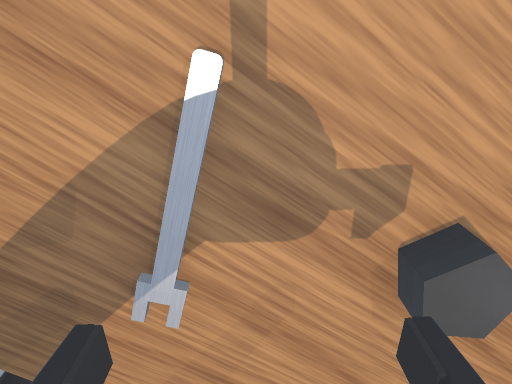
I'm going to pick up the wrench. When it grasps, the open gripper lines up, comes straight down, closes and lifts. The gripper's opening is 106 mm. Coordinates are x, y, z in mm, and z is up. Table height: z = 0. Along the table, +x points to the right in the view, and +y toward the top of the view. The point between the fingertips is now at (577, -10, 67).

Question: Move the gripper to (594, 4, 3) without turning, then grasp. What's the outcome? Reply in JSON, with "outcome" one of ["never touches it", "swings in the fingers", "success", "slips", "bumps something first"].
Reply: {"outcome": "bumps something first"}
